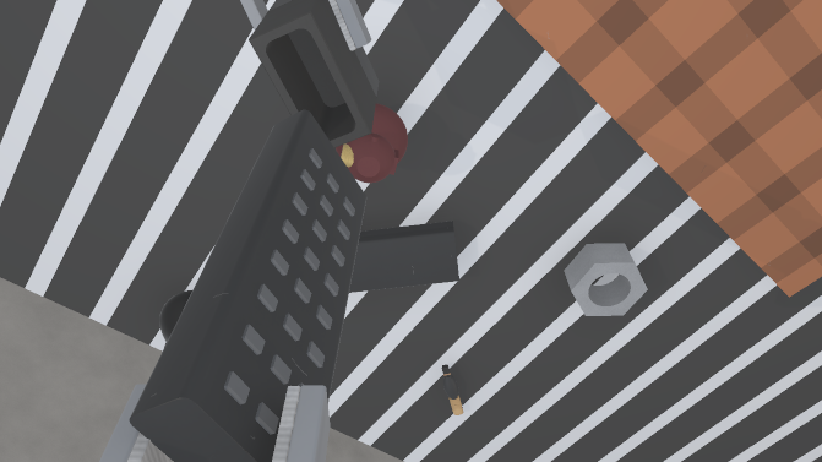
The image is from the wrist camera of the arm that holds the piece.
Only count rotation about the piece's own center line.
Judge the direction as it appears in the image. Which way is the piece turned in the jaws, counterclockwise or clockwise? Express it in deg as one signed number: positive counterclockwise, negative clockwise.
29

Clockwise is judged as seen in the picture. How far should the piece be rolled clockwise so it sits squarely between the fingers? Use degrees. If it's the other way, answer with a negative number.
29
